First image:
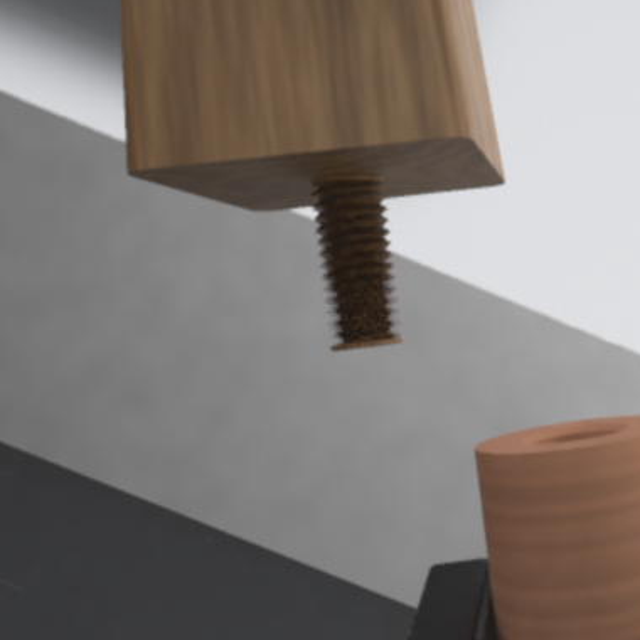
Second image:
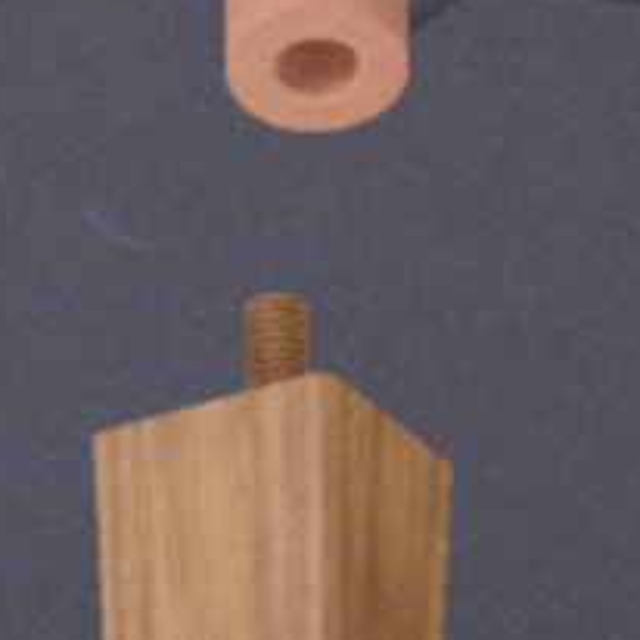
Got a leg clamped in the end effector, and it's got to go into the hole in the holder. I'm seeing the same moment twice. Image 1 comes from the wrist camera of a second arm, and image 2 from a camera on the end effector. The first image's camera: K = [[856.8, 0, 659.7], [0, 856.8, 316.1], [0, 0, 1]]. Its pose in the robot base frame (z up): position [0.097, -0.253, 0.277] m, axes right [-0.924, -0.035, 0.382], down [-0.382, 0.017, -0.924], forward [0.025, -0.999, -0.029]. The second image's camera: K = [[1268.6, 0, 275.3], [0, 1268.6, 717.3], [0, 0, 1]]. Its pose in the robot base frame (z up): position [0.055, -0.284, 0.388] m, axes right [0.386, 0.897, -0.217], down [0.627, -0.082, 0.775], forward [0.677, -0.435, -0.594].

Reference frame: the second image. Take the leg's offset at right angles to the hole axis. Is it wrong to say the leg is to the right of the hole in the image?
Yes
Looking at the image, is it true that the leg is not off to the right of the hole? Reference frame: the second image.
Yes
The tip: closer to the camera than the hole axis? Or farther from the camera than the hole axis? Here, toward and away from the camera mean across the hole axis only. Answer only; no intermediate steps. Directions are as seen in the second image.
Farther
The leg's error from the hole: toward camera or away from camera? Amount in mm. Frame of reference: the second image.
Away from camera, 28.9 mm.
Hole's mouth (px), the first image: (575, 432)
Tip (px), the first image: (367, 347)
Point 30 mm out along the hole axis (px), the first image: (535, 103)
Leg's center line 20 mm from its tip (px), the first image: (345, 167)
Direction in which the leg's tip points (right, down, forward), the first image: [0.12, 0.99, 0.01]
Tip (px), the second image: (277, 309)
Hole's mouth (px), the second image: (317, 72)
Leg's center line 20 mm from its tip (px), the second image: (277, 465)
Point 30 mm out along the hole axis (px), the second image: (318, 351)
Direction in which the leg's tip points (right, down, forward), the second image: [0.00, -0.98, 0.19]
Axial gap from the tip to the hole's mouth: 9.8 mm
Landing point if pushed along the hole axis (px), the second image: (277, 234)
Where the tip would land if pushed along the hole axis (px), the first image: (378, 435)
